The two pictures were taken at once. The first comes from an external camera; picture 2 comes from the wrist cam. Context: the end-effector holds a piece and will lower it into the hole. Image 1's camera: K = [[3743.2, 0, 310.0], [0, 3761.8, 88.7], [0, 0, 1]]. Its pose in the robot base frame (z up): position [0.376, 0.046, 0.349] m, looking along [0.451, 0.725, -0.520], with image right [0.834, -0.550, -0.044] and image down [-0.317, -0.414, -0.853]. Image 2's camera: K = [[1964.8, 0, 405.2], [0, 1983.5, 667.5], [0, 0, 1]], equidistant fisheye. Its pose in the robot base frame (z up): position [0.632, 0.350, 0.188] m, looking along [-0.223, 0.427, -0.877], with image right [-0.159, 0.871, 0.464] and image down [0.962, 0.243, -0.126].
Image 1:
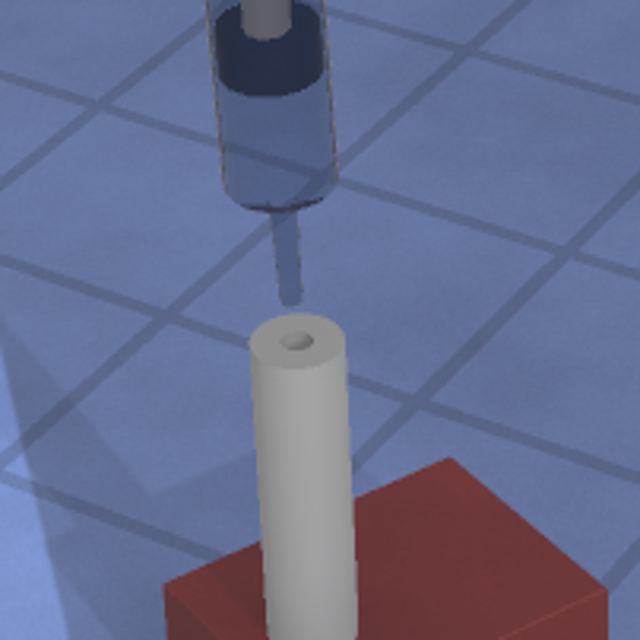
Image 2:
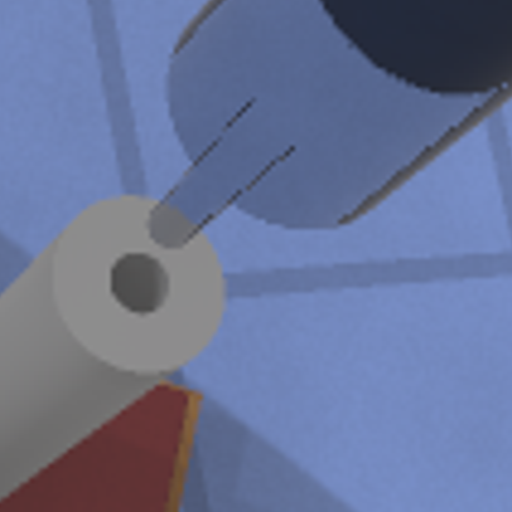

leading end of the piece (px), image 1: (291, 300)
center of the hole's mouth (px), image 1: (297, 341)
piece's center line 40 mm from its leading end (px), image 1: (267, 33)
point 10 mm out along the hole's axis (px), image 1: (293, 276)
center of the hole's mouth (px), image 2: (139, 283)
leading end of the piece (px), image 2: (169, 226)
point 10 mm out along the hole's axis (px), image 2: (195, 234)
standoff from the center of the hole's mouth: 7.4 mm
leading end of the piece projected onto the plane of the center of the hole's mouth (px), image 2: (129, 262)
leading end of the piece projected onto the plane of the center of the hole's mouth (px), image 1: (294, 347)
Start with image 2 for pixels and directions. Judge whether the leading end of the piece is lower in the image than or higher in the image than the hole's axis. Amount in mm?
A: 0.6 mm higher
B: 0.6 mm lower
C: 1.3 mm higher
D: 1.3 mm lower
C
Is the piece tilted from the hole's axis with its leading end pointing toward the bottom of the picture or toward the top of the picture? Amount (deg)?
down, 2.1 degrees
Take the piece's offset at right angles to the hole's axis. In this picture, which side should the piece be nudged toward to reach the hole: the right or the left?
It should be nudged toward the right.
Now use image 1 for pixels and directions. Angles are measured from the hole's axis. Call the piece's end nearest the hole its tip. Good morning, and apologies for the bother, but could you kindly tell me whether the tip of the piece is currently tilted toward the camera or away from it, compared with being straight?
Away
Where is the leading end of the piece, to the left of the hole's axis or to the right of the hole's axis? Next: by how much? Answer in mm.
left, 0.5 mm
